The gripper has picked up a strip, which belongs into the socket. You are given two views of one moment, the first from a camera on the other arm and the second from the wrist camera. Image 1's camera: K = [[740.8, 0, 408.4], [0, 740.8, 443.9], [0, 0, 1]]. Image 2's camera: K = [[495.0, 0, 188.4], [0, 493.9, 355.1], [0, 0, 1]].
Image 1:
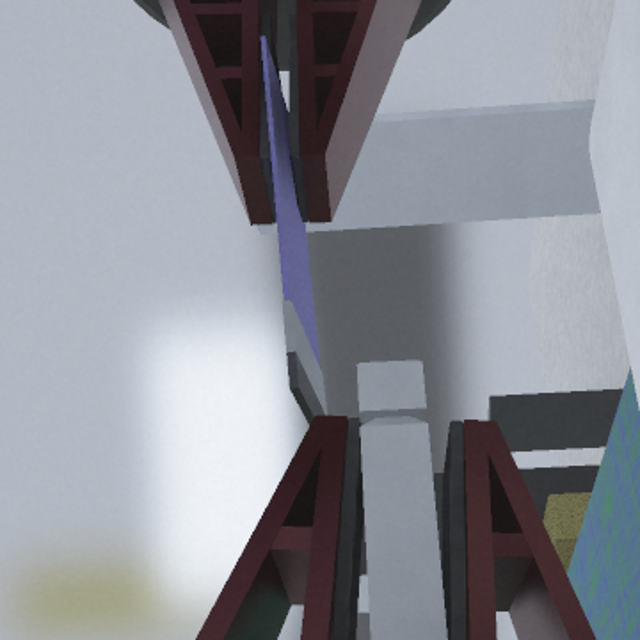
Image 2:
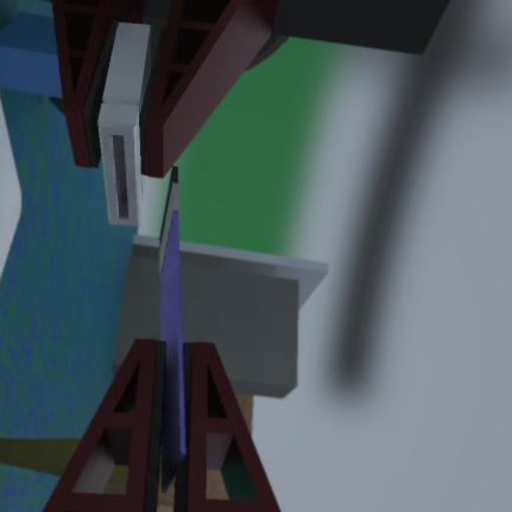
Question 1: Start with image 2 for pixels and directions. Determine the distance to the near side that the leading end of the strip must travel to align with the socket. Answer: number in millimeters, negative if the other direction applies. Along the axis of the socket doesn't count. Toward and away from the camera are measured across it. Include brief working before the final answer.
Image 2: tip at [168, 204], socket at [121, 181]
Image 1: tip at [312, 422], socket at [389, 411]
Let g be the gap along the axis, d the offset away from image 2's camera, and s the offset to the right in image 2
s ≈ 8.4 mm
In image 2 it looks 2.2 mm out along the axis: 0.66 g + 0.75 d - 0.05 s = 2.2
In image 1 it looks -0.6 mm out along the axis: 0.9 g - 0.44 d - 0.03 s = -0.6
Solving: g = 0.9 mm, d = 2.7 mm
=> 2.7
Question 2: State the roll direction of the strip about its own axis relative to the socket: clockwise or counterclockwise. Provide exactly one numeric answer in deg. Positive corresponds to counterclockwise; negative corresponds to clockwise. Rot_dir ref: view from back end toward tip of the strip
-7
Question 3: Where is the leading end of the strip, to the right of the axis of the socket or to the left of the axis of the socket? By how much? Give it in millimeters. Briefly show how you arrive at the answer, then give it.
Tip at [168, 204], socket at [121, 181]
Gap along the axis ≈ 1.0 mm
Pushed straight in, it lands at [168, 200]
Its miss has a component of 49.2 px right
Scale that way ≈ 5.84 px/mm
Offset = 49.2 / 5.84 = 8.4 mm
=> Right, 8.4 mm
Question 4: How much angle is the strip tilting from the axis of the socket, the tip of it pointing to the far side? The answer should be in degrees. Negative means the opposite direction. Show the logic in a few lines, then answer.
If it were straight, the strip would be seen about 43° from end-on
It's seen about 42° from end-on
Its back end leans 43 - 42 = 1° to the near side, so its tip points to the far side
=> 1
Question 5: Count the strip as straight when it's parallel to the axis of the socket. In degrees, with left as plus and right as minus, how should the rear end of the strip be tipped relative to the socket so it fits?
+4°
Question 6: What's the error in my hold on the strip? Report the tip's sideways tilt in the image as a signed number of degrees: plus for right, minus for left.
-4°
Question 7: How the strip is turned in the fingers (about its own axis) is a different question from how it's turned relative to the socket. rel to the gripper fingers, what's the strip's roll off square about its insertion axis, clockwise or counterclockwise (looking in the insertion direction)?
clockwise
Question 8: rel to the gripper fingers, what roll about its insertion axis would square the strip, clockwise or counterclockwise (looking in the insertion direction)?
counterclockwise
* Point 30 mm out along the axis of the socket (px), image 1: [373, 182]
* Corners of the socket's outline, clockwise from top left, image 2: [112, 136], [123, 136], [128, 218], [119, 218]
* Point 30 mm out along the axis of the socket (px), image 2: [98, 328]
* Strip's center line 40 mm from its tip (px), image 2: [171, 414]
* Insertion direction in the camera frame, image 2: [0.03, -0.86, 0.51]
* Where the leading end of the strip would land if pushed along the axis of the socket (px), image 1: [312, 430]
